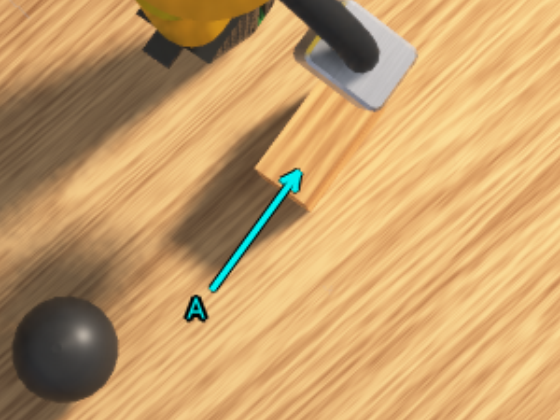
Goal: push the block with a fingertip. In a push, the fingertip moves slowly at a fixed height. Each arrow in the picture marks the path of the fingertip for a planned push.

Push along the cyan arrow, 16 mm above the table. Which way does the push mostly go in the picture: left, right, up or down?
up

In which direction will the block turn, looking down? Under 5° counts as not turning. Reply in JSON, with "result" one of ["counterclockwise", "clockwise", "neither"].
{"result": "neither"}
